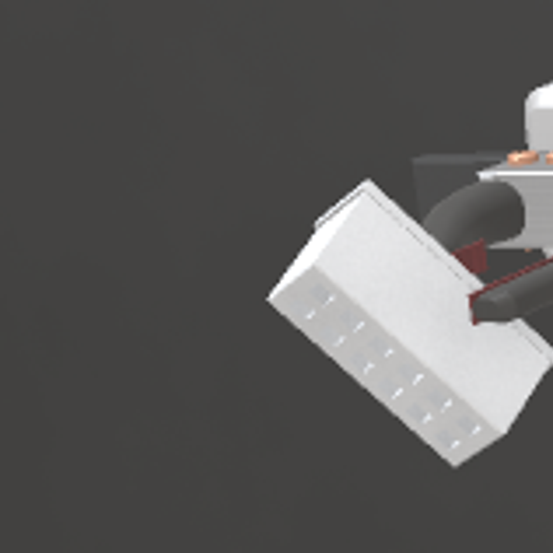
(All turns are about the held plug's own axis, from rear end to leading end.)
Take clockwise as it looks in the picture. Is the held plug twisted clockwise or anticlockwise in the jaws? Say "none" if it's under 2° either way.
Anticlockwise
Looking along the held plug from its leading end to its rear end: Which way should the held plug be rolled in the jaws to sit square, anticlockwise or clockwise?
Clockwise
